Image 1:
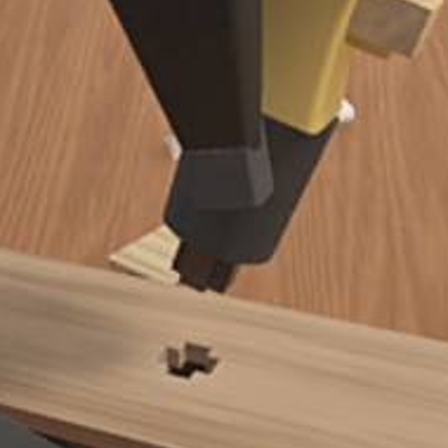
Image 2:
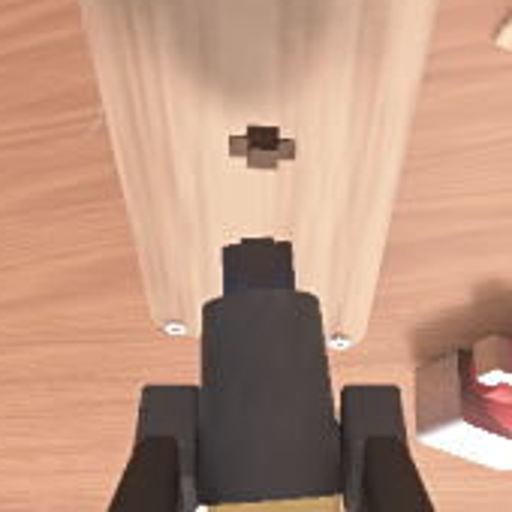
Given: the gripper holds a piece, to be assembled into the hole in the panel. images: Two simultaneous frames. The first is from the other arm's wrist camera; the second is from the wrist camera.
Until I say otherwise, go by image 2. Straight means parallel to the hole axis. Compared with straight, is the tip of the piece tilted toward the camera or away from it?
The tip is tilted 15.7° toward the camera.

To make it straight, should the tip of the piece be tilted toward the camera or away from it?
The tip should be tilted 15.7° away from the camera.

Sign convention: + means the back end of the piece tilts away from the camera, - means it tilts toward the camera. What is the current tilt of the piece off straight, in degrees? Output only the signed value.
+15.7

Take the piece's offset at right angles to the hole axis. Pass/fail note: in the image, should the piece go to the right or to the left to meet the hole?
To the left

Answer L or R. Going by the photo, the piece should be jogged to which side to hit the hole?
L

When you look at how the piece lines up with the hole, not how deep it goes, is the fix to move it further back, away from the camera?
No

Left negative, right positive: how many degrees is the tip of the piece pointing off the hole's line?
-10.1°

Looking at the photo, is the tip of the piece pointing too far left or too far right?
It's pointing too far left.
